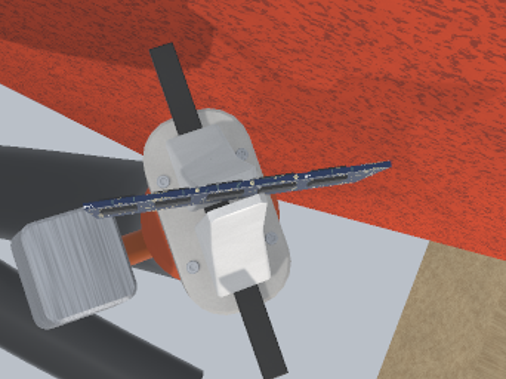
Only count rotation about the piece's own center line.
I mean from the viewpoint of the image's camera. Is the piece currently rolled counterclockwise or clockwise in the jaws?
Clockwise
